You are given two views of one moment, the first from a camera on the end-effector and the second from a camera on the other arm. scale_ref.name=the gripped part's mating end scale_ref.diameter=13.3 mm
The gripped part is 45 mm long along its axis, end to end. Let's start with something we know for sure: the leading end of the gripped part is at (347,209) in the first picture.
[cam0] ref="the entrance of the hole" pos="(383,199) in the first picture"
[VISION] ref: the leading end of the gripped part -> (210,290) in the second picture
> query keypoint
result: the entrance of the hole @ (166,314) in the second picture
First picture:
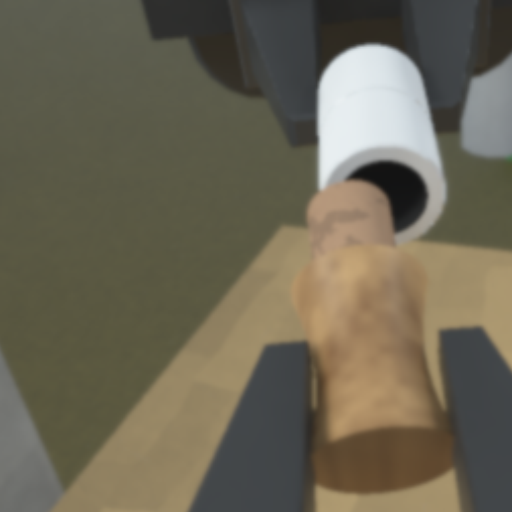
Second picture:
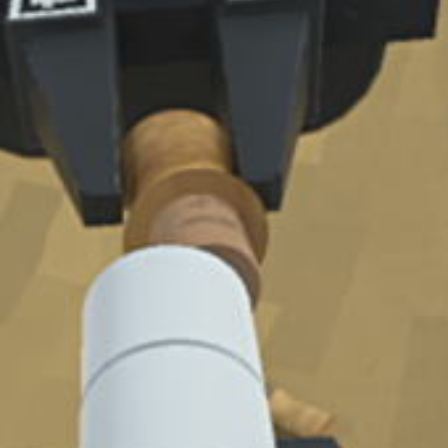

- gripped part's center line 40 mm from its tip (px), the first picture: (379,429)
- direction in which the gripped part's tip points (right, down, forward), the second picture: [0.06, 0.56, -0.83]
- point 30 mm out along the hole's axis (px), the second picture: (156,189)
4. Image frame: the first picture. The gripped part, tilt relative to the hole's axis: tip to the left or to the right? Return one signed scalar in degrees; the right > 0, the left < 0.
-3
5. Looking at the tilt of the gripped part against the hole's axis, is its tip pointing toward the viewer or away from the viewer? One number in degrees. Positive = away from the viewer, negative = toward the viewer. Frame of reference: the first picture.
-11
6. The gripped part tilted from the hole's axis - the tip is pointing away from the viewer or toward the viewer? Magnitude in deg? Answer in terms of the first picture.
toward, 11°
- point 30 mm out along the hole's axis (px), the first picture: (398,327)
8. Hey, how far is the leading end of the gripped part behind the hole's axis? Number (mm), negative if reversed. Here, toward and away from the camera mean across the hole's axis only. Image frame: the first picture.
-0.9
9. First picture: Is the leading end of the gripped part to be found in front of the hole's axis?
yes
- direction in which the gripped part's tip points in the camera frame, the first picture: [-0.11, -0.84, 0.54]
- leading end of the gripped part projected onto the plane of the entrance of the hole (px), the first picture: (347,198)
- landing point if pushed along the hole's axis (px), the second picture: (212,305)
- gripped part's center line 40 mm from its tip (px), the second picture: (179,184)
